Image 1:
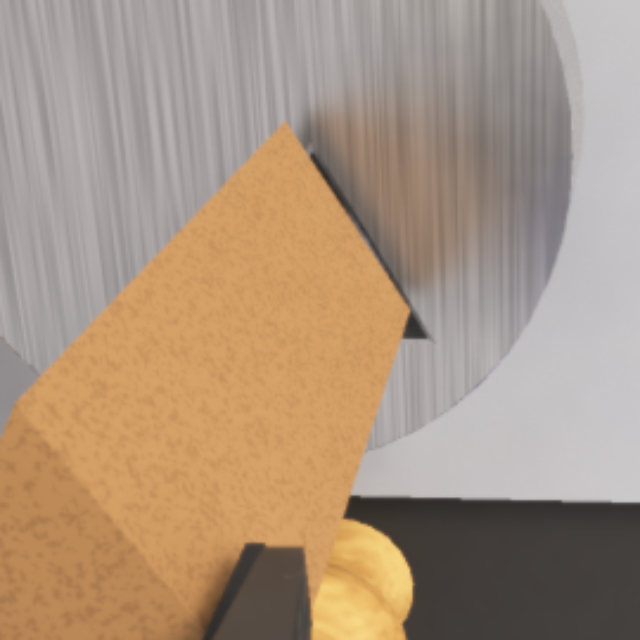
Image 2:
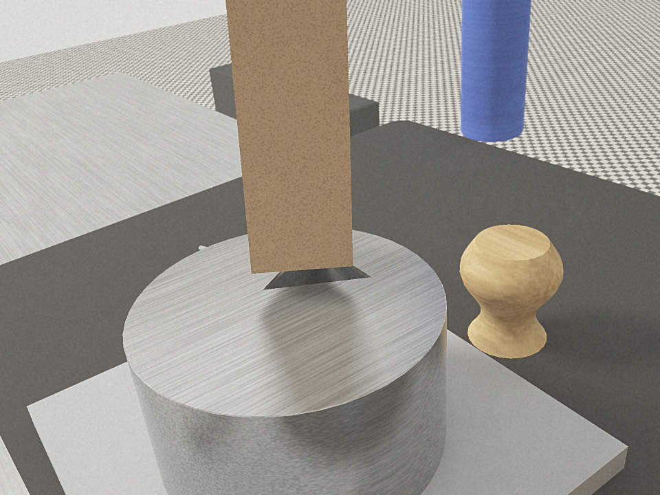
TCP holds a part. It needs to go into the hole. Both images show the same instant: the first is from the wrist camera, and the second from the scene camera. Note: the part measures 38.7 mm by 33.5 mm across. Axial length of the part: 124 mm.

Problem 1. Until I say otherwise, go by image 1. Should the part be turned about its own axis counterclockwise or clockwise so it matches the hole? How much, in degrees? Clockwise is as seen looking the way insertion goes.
0°

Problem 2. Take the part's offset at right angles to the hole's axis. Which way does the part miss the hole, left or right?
left

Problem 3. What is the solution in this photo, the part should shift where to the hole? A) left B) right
B

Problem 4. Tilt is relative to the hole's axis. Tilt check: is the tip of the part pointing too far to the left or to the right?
left

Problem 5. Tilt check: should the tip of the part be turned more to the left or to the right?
right

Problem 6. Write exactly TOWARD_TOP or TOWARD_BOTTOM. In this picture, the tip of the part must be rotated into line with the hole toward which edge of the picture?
TOWARD_BOTTOM

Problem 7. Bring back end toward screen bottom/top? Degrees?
Toward screen top, 5°

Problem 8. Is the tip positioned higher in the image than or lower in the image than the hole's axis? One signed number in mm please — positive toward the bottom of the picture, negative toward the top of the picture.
-7

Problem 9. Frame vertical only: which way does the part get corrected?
Toward the bottom

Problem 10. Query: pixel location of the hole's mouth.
(319, 278)

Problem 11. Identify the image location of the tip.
(297, 250)

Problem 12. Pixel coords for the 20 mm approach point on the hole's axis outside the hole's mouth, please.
(294, 304)

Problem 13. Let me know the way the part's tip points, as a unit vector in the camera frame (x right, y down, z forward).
[0.00, -0.47, 0.88]

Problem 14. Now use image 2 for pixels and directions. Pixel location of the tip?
(300, 257)

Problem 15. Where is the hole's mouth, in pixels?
(314, 267)

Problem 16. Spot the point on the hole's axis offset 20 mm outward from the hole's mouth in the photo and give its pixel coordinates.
(310, 224)

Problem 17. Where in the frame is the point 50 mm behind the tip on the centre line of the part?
(293, 133)

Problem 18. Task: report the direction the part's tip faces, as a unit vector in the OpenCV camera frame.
[0.04, 0.91, 0.42]

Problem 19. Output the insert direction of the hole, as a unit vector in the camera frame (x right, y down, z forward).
[0.08, 0.87, 0.49]

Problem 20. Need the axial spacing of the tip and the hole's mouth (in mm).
8 mm

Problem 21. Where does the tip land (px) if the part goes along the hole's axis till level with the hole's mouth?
(302, 275)

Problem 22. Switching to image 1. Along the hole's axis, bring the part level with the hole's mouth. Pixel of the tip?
(308, 240)

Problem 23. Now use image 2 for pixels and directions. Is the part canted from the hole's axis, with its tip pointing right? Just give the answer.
No

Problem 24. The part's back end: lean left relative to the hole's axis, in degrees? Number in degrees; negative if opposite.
-3
